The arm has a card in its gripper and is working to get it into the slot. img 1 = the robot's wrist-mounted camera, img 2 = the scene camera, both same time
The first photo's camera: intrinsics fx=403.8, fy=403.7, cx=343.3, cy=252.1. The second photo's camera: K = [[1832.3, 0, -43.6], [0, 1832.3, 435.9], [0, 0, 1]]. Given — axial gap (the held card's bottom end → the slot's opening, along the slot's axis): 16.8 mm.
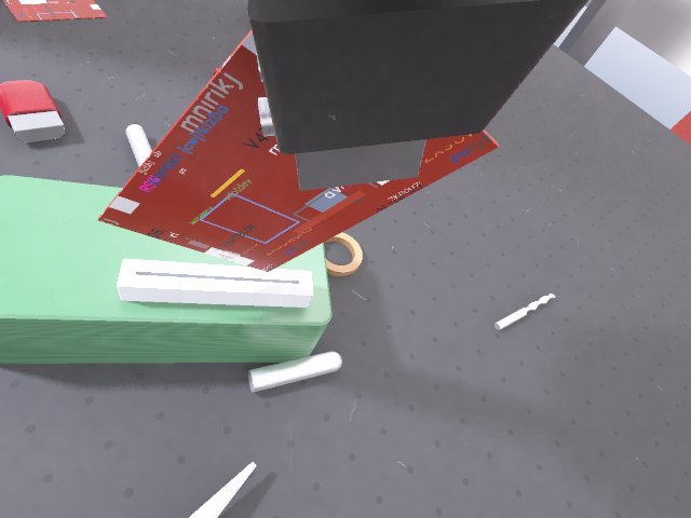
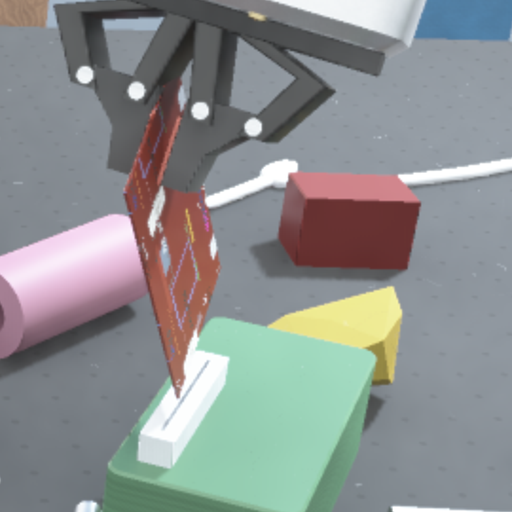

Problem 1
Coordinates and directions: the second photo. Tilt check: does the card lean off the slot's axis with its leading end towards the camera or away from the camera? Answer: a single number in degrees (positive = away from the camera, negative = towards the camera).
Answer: 25
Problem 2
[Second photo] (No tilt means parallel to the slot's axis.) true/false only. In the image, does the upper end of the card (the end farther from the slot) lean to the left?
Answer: true
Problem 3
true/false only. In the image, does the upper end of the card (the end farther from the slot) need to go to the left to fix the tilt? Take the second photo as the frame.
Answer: false
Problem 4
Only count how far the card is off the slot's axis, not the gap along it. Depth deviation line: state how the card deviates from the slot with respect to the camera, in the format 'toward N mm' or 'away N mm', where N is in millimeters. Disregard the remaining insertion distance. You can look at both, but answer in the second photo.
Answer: away 9.4 mm
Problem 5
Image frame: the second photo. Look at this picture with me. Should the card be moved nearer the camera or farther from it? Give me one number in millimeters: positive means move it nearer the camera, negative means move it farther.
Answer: +9.4 mm
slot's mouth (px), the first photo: [222, 278]
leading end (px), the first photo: [194, 249]
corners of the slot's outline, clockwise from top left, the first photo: [139, 271], [297, 280], [297, 283], [139, 274]
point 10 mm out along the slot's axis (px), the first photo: [225, 261]
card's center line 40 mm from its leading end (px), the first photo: [272, 191]
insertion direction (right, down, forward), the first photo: [-0.29, 0.59, 0.75]
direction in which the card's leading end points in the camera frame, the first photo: [-0.70, 0.35, 0.62]
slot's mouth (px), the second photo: [186, 393]
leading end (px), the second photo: [199, 332]
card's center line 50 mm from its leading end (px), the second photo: [172, 216]
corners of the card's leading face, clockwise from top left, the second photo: [217, 271], [219, 271], [180, 396], [177, 396]
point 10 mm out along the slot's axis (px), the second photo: [190, 364]
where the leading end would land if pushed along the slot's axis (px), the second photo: [191, 381]
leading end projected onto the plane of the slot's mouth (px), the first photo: [193, 278]
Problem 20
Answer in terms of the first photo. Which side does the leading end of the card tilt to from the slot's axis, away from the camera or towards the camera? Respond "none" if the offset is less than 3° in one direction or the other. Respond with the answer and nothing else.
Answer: away
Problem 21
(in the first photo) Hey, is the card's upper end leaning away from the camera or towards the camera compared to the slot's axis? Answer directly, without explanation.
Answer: towards
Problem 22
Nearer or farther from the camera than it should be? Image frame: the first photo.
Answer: nearer
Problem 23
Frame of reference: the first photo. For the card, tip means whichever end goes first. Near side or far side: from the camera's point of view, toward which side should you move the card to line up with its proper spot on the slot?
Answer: Far side
